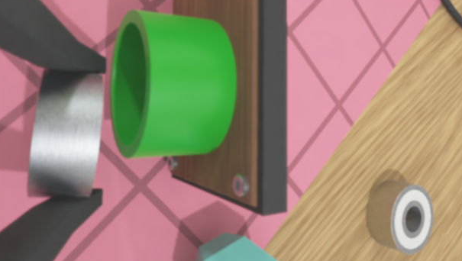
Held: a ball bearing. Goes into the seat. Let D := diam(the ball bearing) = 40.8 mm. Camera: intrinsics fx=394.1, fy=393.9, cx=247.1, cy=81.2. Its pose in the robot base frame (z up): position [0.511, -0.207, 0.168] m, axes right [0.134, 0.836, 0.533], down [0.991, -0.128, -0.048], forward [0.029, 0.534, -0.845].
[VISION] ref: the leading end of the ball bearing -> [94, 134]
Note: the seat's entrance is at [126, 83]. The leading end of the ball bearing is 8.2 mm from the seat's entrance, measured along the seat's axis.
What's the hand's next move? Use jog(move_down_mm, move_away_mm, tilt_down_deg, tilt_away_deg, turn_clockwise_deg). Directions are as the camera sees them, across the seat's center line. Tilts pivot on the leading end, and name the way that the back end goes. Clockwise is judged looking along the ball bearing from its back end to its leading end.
jog(-17.0, -7.7, 4, -7, 0)
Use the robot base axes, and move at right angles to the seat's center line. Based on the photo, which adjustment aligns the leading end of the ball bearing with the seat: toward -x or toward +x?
-x
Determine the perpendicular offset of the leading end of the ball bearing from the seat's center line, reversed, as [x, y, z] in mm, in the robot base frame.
[-16.8, 2.8, 7.5]
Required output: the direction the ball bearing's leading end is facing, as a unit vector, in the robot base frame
[0.24, 0.96, 0.13]
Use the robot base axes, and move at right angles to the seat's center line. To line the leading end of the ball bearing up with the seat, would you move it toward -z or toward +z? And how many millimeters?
+z, 7.5 mm
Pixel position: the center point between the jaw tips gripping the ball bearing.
[86, 130]
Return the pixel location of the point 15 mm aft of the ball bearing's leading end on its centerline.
[45, 131]
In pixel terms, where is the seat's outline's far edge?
[112, 86]
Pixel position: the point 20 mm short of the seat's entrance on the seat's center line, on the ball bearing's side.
[61, 81]
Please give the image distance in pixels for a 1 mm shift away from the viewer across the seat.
0.8
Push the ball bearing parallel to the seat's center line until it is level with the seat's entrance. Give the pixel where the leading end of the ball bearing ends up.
[119, 133]
